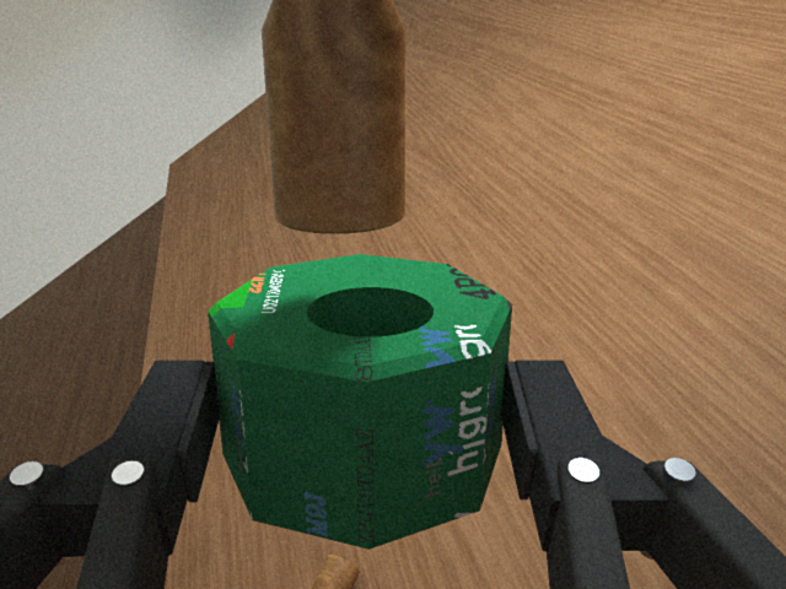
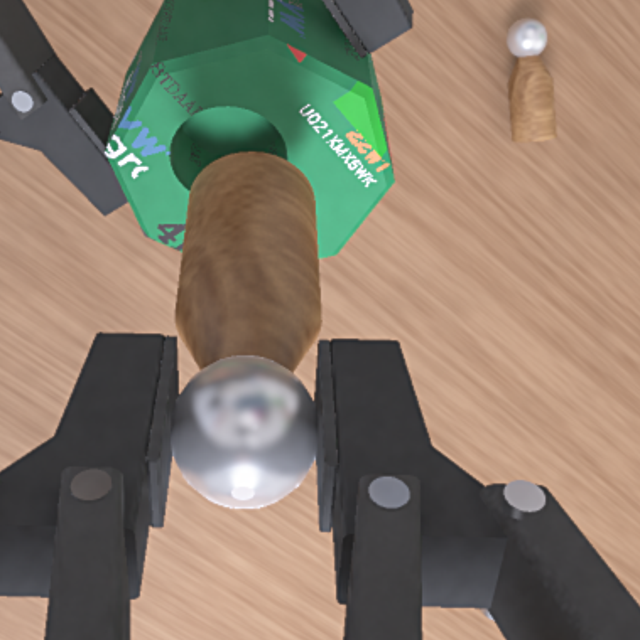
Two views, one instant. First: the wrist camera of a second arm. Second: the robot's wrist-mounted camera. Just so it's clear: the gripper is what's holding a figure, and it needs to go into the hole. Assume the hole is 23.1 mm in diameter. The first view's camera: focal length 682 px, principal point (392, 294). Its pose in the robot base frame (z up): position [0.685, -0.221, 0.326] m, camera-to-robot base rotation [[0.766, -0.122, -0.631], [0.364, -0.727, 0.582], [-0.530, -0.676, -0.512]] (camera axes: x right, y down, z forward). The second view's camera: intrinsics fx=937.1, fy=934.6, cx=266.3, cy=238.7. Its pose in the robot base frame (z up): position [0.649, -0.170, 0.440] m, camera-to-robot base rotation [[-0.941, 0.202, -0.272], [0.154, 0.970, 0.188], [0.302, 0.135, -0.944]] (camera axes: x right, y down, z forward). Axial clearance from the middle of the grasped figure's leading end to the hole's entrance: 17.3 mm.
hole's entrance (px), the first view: (370, 309)
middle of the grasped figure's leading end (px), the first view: (340, 215)
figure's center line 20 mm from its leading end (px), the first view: (336, 97)
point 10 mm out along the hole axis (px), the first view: (370, 258)
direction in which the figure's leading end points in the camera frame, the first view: [0.00, 0.93, 0.37]
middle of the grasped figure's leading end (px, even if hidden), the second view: (252, 203)
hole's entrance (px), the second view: (228, 157)
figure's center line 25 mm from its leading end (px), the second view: (249, 296)
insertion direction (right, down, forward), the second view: [0.01, -0.63, 0.78]
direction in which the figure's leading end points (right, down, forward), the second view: [0.01, -0.62, 0.78]
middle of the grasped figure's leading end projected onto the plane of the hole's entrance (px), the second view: (254, 150)
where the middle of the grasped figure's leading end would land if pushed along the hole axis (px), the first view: (342, 306)
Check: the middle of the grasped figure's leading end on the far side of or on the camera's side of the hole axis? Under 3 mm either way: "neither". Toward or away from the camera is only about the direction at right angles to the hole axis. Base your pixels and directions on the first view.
neither
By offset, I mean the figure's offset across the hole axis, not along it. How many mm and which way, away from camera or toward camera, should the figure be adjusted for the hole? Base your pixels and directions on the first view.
1.7 mm toward the camera.
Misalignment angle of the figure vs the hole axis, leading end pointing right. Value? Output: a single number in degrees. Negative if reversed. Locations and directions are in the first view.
1
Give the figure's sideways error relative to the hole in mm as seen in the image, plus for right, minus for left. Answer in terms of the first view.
-5.1 mm
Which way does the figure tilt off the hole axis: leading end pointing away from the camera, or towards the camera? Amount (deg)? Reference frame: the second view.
0°
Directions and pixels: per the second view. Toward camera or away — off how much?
2.1 mm toward the camera.
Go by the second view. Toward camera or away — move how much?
2.1 mm away from the camera.
